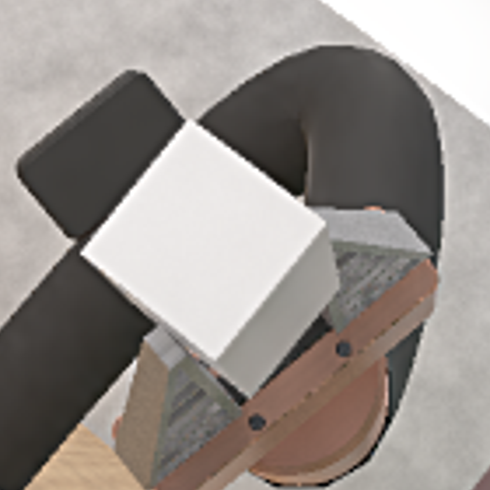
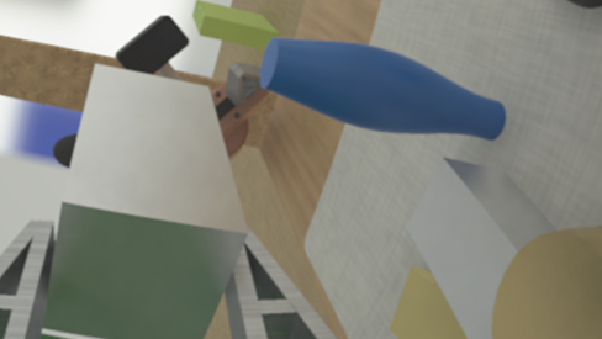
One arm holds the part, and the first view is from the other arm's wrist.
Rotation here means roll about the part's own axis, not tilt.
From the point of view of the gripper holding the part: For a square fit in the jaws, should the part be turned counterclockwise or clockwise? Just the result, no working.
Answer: counterclockwise

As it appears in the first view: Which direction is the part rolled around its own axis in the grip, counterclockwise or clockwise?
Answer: counterclockwise

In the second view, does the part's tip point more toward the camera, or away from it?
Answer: away

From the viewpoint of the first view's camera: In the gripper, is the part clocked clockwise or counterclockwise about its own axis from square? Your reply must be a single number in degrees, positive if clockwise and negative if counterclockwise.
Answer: -11

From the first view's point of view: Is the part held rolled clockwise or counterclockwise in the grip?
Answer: counterclockwise
